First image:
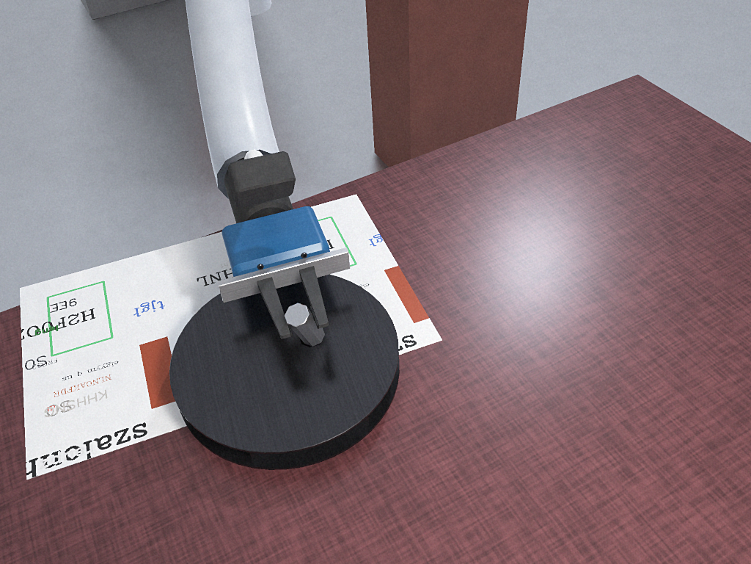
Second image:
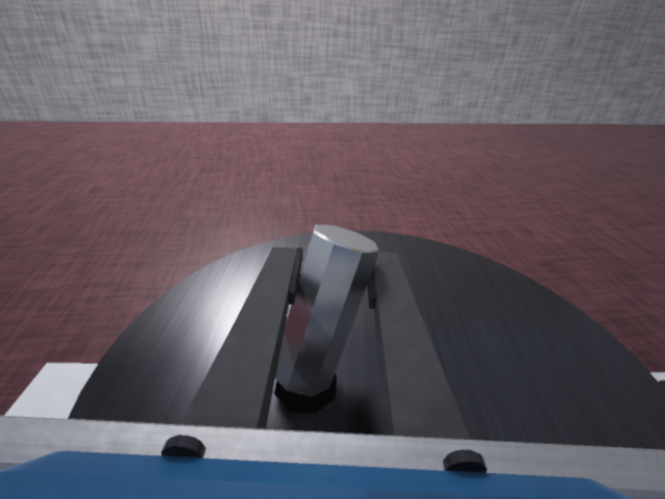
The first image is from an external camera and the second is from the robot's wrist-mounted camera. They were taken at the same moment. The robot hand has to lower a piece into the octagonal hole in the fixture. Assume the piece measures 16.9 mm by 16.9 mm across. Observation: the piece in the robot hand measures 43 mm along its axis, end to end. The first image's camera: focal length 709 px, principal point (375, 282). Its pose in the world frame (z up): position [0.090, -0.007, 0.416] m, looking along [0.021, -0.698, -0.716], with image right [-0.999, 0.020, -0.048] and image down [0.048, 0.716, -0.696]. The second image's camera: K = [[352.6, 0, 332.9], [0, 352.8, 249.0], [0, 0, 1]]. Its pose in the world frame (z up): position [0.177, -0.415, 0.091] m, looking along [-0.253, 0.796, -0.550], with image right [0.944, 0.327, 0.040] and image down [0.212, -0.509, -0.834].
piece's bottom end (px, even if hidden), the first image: (313, 335)
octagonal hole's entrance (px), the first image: (311, 337)
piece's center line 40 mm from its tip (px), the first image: (297, 316)
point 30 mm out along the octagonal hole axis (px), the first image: (306, 311)
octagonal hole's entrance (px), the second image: (306, 384)
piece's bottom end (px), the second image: (300, 374)
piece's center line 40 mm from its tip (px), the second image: (342, 248)
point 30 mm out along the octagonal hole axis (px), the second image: (305, 307)
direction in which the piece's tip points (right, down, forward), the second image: [-0.30, 0.91, 0.29]
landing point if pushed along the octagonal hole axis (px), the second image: (300, 380)
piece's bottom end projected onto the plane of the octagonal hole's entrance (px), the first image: (313, 337)
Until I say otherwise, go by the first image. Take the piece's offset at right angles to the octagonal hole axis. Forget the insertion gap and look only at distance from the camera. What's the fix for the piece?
Move it away from the camera.
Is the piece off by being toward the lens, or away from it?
Toward the lens, 0.8 mm.
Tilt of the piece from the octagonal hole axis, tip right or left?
right
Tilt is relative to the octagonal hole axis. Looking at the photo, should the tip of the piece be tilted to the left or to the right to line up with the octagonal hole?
To the left.
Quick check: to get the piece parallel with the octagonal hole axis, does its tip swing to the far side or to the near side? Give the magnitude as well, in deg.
near side, 17.7°
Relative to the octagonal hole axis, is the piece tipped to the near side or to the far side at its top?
near side
